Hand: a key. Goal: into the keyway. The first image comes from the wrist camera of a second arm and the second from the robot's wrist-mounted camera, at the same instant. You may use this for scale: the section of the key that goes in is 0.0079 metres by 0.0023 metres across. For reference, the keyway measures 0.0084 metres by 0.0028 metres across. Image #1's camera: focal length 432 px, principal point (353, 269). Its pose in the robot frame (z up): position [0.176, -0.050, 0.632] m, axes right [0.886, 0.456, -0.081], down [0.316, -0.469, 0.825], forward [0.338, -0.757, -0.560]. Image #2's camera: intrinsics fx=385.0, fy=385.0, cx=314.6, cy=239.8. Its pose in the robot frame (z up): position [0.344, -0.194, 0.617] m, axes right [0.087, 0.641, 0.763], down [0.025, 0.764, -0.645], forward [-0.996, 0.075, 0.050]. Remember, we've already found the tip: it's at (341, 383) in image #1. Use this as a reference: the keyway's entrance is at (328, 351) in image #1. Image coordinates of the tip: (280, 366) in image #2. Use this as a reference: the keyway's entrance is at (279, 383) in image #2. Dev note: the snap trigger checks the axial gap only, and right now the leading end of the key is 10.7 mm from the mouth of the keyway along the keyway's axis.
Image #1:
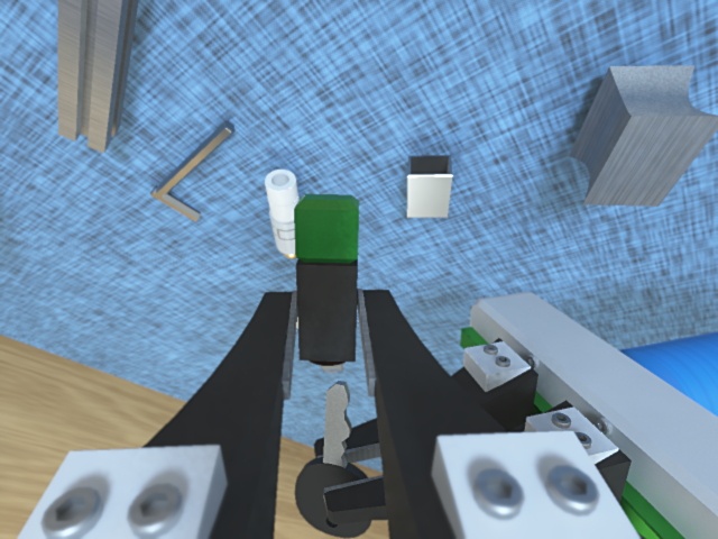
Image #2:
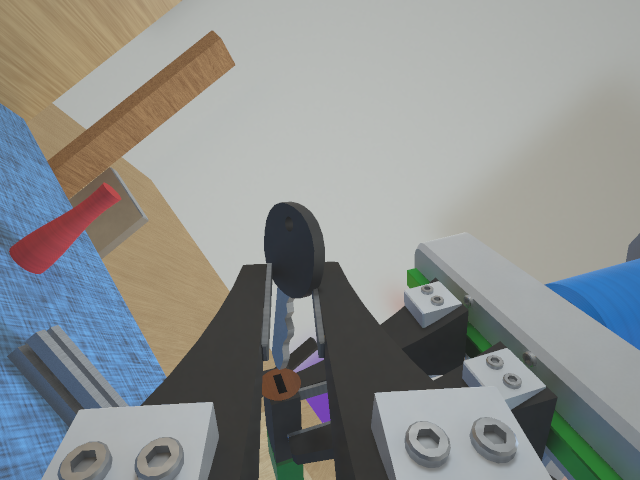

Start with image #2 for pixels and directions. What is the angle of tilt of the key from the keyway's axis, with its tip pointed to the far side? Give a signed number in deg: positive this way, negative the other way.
-4
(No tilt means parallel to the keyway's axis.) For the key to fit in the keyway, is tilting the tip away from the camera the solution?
Yes
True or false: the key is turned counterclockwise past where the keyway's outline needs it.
True
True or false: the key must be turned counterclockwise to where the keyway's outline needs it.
False
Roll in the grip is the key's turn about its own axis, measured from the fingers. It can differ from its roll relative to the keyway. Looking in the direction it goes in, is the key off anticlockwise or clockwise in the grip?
anticlockwise
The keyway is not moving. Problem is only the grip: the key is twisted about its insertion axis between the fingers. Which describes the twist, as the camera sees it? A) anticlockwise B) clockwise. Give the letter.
A
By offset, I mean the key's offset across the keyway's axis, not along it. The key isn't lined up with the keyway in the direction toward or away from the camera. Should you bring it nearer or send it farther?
Farther
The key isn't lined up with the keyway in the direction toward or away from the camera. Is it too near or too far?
Too near
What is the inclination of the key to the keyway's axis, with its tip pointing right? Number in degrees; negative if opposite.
-8
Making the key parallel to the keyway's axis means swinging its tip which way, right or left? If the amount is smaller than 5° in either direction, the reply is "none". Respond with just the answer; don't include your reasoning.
Right
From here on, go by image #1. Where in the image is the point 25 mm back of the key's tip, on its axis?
(337, 457)
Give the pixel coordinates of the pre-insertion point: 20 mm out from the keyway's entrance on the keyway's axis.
(328, 408)
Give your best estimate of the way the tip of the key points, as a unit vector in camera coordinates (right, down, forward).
[0.06, -0.97, -0.25]
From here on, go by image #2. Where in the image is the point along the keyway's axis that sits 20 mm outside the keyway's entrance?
(276, 335)
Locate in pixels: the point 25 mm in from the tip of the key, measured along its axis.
(287, 296)
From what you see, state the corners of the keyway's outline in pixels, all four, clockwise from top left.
(272, 375), (280, 373), (287, 391), (279, 394)
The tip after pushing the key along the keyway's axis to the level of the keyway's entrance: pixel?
(282, 391)
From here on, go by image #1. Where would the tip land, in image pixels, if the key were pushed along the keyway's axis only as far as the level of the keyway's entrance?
(341, 351)
